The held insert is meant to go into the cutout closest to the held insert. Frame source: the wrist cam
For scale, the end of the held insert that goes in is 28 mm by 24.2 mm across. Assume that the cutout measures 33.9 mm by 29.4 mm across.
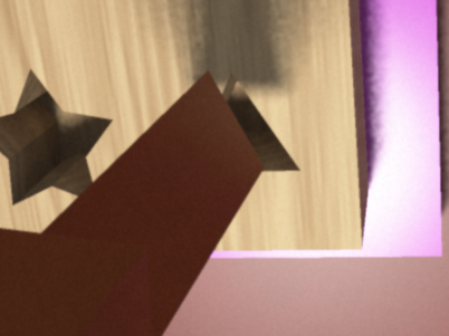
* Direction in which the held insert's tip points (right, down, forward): [0.23, -0.37, 0.90]
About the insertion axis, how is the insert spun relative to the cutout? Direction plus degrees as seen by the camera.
CW 6°
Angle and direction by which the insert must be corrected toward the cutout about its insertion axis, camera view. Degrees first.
6° counterclockwise
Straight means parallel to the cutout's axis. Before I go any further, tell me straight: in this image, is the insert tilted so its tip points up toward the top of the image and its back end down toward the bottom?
Yes
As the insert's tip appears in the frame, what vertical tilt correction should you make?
Tip tilted down
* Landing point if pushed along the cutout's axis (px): x=231, y=100
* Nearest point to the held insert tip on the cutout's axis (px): x=217, y=175
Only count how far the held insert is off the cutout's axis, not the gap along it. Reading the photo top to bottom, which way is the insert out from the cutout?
Toward the top
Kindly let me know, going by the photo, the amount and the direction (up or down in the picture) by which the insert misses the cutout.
Up, 11.4 mm
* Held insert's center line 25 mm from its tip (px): x=175, y=173
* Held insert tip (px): x=209, y=132
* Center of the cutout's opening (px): x=238, y=139
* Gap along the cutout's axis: 27.5 mm
